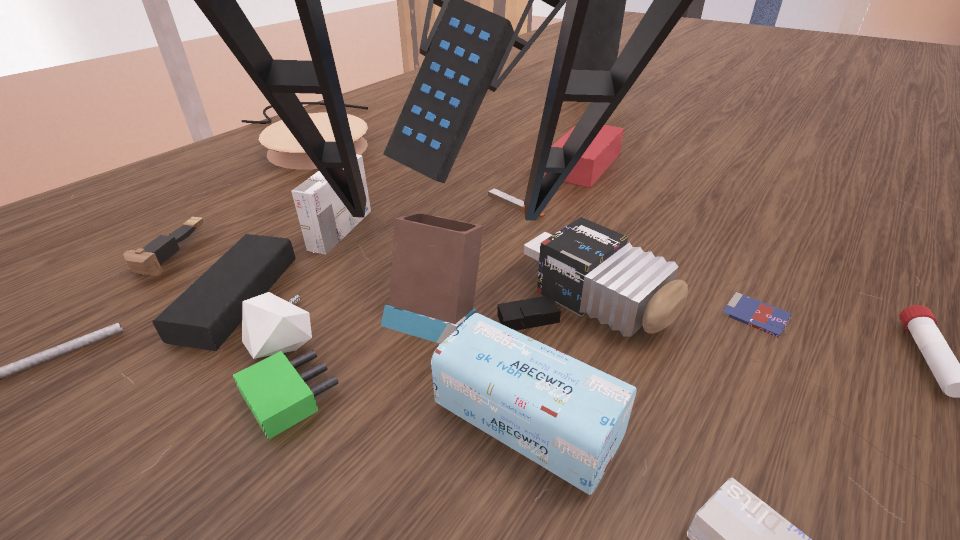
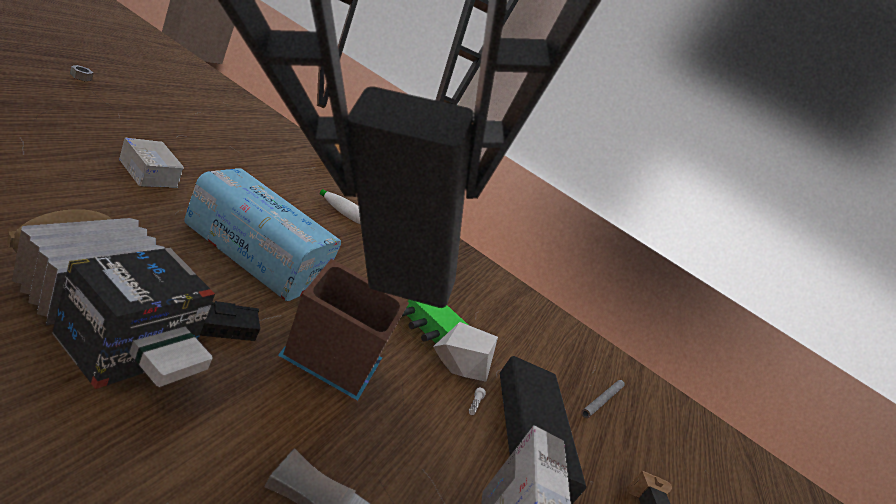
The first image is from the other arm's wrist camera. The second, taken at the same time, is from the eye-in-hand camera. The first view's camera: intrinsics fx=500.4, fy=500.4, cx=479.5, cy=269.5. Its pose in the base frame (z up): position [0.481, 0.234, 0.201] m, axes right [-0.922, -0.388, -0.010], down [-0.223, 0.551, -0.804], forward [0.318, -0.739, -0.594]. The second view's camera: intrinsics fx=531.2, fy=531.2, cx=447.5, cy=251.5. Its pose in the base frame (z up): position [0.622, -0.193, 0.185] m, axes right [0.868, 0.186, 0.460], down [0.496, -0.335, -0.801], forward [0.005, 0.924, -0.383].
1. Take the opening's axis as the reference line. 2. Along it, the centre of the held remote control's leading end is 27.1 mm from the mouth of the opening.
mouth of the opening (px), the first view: [439, 222]
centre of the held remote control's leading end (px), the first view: [414, 169]
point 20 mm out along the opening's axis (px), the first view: [443, 187]
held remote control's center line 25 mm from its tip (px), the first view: [432, 127]
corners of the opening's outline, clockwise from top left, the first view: [400, 218], [419, 213], [478, 225], [463, 232]
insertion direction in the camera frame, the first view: [-0.12, 0.94, 0.31]
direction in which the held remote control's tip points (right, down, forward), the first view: [-0.43, 0.88, 0.17]
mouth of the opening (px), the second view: [357, 298]
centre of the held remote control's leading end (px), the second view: [412, 281]
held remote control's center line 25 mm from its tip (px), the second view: [412, 246]
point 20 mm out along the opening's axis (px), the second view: [369, 271]
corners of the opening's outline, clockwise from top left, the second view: [333, 263], [402, 303], [384, 335], [309, 292]
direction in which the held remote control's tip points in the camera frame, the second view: [-0.05, 0.60, 0.80]
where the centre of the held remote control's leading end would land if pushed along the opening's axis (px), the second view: [393, 317]
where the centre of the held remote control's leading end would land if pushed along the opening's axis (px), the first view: [410, 216]

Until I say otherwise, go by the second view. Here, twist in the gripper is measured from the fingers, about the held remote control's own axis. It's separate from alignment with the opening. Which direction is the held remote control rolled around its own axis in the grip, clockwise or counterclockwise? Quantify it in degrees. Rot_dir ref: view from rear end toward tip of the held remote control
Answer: 18° clockwise

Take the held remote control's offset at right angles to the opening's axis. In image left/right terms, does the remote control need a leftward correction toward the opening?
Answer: Yes

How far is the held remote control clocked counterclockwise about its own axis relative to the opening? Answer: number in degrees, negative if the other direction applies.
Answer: 6

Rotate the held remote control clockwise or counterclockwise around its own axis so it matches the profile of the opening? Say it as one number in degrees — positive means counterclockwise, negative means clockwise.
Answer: -6

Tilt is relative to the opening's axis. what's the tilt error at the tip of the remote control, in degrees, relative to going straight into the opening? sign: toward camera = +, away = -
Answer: -12°

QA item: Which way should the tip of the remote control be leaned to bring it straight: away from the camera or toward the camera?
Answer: The tip should be leaned 12° toward the camera.

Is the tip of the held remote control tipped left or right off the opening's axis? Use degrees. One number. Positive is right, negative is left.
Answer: 16

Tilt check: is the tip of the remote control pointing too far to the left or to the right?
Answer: right

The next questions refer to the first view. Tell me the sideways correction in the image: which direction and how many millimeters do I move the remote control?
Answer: Right, 17 mm

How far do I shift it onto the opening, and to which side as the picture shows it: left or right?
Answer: 17 mm to the right
